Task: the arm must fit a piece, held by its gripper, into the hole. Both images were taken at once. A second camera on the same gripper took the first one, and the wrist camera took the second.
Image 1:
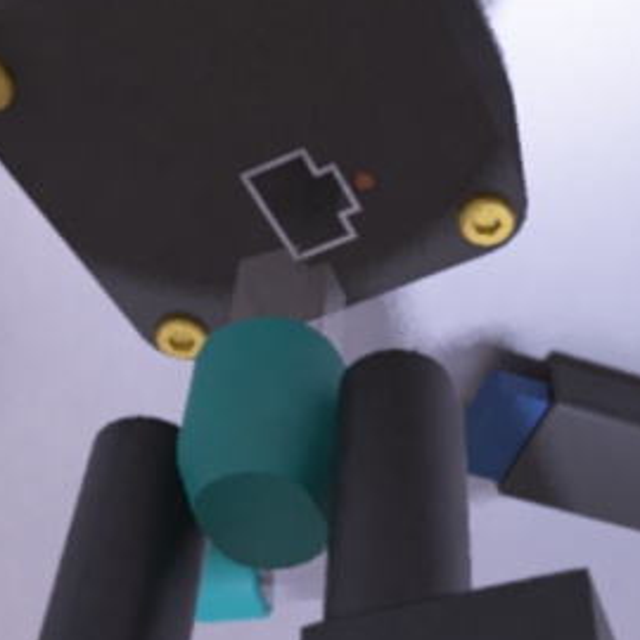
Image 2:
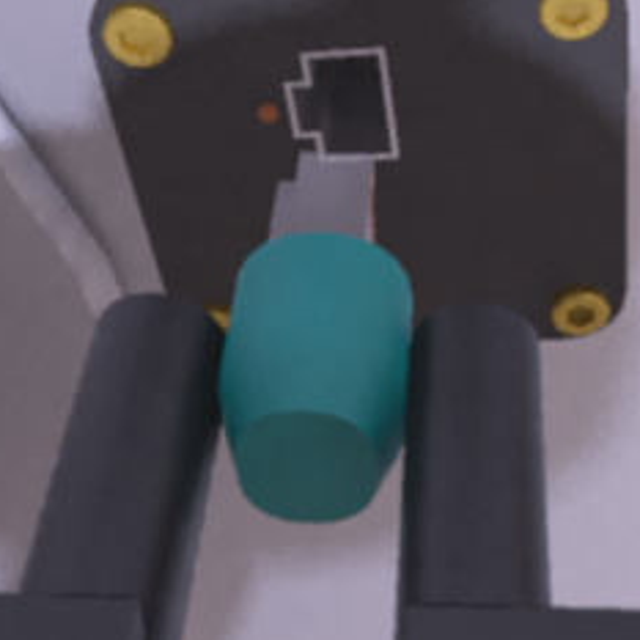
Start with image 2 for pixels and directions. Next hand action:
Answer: Twist the piece 6.3 deg counterclockwise, as seen from its back end. Then push it straight in.
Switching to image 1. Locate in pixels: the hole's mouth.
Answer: (299, 206)
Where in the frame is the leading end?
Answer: (290, 292)
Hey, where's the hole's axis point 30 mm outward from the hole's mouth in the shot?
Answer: (278, 373)
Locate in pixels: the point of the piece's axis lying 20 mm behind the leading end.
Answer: (274, 418)
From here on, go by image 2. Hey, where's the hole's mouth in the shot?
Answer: (351, 106)
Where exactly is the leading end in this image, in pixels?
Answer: (339, 202)
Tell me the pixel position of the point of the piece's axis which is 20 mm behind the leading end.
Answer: (321, 349)
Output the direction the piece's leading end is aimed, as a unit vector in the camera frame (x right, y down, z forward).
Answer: [0.01, -0.69, 0.73]
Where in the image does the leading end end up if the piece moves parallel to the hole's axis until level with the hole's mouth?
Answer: (350, 104)
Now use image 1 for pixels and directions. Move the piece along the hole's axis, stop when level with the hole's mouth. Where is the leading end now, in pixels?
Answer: (300, 208)
